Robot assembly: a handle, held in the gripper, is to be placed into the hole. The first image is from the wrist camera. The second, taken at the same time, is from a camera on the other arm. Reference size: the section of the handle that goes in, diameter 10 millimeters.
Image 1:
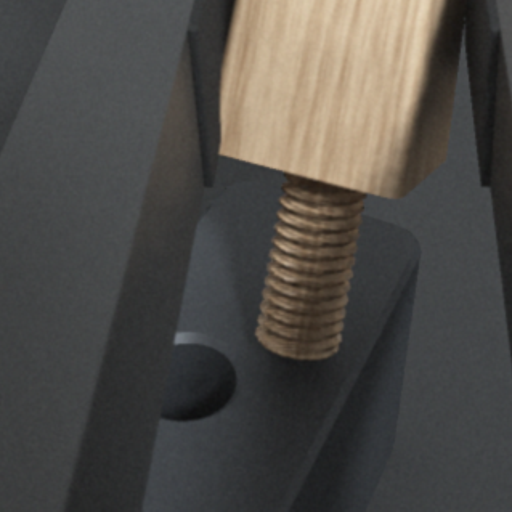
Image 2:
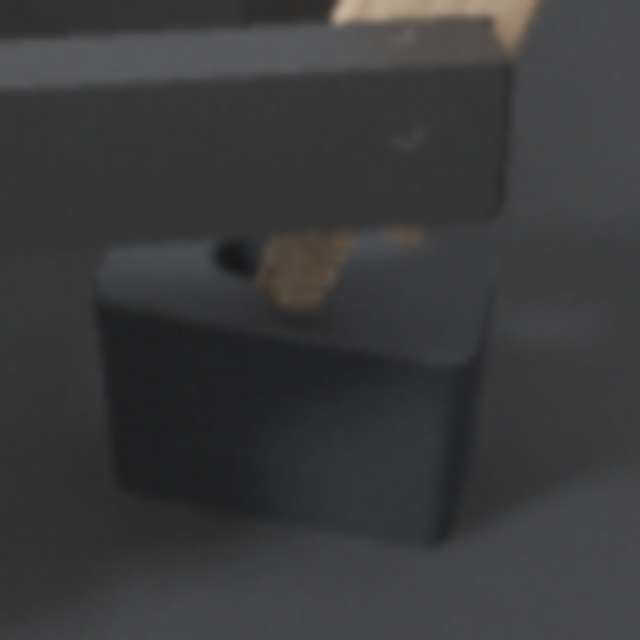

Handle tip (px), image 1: (297, 342)
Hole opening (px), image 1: (186, 375)
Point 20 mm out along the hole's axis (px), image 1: (186, 240)
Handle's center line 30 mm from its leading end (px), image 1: (341, 91)
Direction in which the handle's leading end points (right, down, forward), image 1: [-0.17, 0.97, 0.15]
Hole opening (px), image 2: (253, 252)
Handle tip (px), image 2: (289, 288)
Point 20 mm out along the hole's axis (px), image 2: (251, 131)
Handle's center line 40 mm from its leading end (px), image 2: (412, 55)
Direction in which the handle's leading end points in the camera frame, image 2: [-0.43, 0.57, 0.70]
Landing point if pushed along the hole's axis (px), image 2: (288, 300)
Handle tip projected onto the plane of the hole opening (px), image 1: (296, 355)
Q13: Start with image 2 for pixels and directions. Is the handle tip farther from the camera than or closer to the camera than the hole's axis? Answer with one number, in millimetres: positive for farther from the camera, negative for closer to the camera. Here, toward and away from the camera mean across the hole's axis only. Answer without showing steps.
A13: -11.9
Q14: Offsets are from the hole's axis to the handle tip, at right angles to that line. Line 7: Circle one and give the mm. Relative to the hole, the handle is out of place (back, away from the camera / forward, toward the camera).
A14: Forward, toward the camera, 11.9 mm
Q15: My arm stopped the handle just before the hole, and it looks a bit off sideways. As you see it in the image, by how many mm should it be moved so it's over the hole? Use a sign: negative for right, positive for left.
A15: +5.1 mm
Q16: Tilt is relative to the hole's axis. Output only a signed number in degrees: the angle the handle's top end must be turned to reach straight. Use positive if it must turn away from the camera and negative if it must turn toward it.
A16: 4
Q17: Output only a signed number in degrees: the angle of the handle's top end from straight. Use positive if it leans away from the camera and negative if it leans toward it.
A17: -4
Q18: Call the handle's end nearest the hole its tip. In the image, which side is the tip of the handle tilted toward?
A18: Left
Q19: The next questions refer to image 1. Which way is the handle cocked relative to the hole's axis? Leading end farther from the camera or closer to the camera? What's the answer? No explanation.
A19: Closer
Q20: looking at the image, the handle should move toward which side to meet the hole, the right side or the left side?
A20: the left side
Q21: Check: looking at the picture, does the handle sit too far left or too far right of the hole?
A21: Too far right
